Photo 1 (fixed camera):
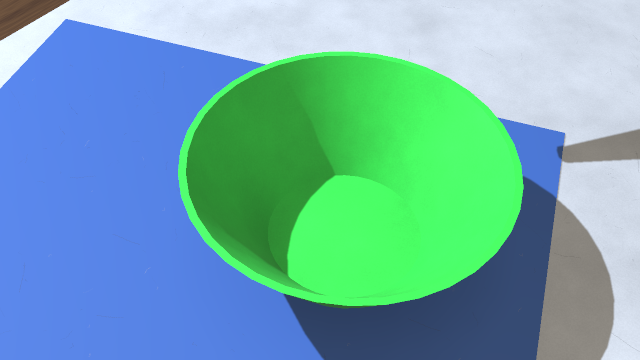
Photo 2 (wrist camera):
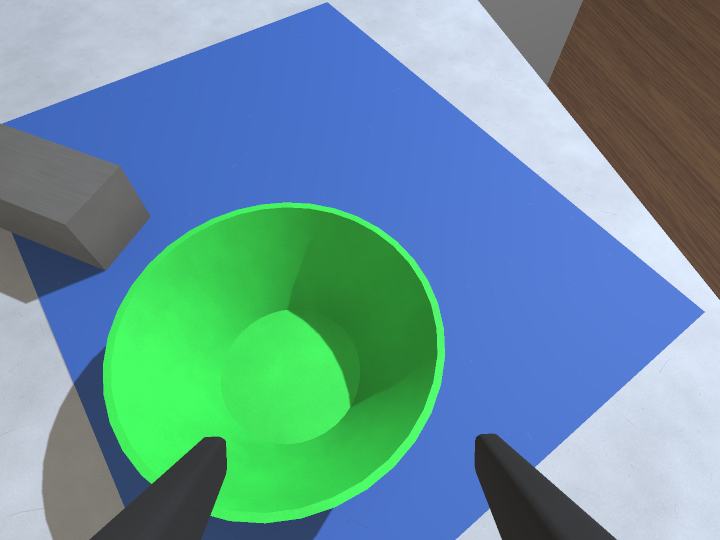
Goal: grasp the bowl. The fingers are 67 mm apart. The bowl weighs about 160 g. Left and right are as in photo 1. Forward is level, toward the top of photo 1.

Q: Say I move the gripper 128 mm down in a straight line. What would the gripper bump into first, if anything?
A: The bowl
